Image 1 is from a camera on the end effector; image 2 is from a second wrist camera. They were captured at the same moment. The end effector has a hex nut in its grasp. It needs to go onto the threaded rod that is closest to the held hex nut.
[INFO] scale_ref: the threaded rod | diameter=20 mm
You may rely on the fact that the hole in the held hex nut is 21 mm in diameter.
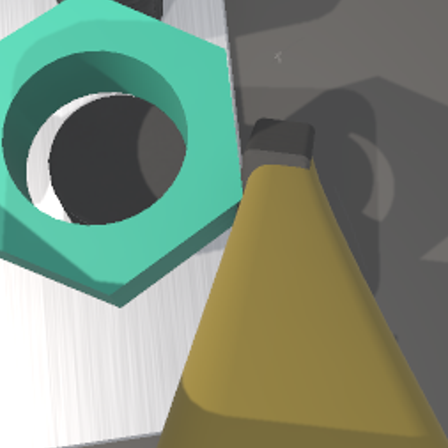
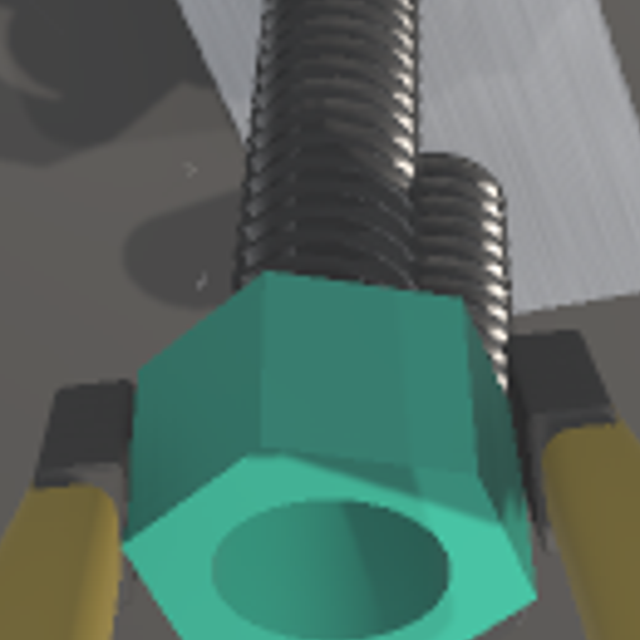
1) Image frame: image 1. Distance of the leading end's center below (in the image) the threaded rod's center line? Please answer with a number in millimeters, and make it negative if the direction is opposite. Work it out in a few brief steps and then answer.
Leading end at [108, 168], threaded rod at [120, 161]
Gap along the axis ≈ 5.6 mm
Pushed straight on, it lands at [110, 175]
Its miss has a component of 14.8 px toward the bottom of the picture
Scale that way ≈ 7.14 px/mm
Offset = 14.8 / 7.14 = 2.1 mm
Answer: 2.1

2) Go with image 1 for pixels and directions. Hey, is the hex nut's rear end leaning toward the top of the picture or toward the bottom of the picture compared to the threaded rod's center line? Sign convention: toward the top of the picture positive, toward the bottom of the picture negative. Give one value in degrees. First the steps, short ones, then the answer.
Leading end at [108, 168]
10 mm back along its center line: [101, 150]
If it were straight, that would be at [105, 153]
The difference has a component of 2.9 px toward the top of the picture
At about 7.99 px/mm, that's 2.9 / 7.99 = 0.4 mm
Its rear end leans asin(0.4 / 10) = 2° that way, so its leading end points toward the bottom of the picture
Answer: 2

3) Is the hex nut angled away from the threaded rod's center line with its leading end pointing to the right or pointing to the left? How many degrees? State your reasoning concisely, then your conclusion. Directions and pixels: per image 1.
Leading end at [108, 168]
10 mm back along its center line: [101, 150]
If it were straight, that would be at [105, 153]
The difference has a component of 3.7 px to the left
At about 8.4 px/mm, that's 3.7 / 8.4 = 0.4 mm
Its rear end leans asin(0.4 / 10) = 2° that way, so its leading end points to the right
Answer: right, 2°
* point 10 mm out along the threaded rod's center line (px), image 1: [118, 146]
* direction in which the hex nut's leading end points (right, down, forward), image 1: [-0.16, 0.26, 0.95]
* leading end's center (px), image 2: [329, 391]
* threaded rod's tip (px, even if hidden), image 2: [323, 355]
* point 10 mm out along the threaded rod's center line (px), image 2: [318, 449]
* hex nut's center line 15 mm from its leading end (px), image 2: [330, 549]
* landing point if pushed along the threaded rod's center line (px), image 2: [331, 340]

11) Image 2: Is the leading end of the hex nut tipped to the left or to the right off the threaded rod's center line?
left

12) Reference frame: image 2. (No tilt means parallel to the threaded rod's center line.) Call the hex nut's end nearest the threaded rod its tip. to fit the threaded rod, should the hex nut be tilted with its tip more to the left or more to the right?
right

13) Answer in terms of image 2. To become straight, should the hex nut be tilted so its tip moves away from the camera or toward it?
It should be tilted so its tip moves away from the camera.

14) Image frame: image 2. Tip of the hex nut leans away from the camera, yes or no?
No
